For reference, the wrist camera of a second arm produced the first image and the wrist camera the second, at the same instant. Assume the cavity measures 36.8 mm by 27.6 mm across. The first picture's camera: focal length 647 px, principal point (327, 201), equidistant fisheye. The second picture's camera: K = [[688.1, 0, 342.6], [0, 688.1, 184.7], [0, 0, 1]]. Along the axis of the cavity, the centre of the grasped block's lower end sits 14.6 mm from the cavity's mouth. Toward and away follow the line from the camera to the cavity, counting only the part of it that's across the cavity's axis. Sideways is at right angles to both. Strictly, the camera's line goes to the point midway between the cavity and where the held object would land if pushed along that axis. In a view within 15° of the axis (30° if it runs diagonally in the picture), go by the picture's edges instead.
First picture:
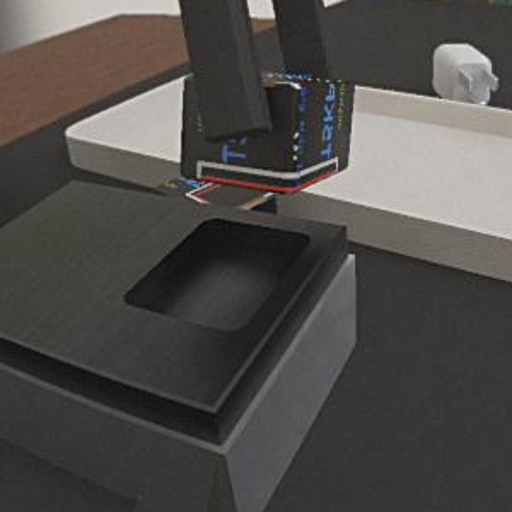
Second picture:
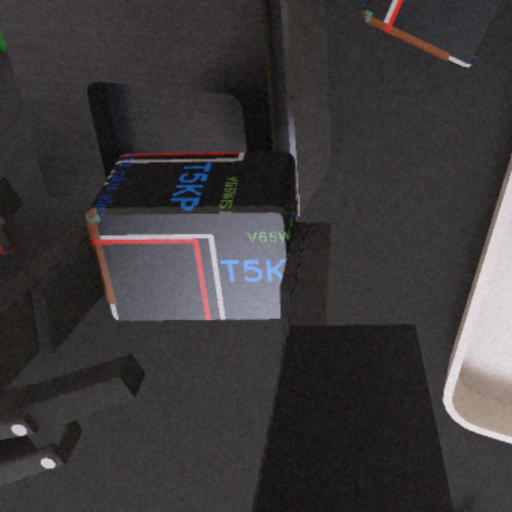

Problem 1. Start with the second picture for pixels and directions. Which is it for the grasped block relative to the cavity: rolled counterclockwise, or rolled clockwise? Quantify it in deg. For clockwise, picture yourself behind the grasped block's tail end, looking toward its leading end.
0°
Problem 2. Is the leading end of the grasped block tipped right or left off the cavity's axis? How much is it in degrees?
Left, 11°
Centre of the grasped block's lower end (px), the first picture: (269, 173)
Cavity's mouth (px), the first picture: (220, 267)
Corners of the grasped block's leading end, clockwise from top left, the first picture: (181, 178), (254, 156), (346, 169), (288, 195)
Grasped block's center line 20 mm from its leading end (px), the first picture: (275, 80)
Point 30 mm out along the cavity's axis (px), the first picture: (204, 131)
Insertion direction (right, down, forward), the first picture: [0.03, 0.89, 0.46]
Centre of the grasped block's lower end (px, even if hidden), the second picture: (213, 205)
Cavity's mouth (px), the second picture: (169, 145)
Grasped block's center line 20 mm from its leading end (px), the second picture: (194, 267)
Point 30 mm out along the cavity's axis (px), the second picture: (93, 217)
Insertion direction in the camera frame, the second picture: [0.26, -0.50, 0.83]
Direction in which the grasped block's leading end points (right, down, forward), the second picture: [0.00, -0.52, 0.85]
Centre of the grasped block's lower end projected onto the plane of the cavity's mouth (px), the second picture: (241, 171)
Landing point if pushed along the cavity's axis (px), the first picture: (273, 232)
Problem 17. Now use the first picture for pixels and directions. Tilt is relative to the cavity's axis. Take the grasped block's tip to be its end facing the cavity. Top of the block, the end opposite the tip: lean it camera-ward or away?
Camera-ward
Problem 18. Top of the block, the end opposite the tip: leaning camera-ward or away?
Away
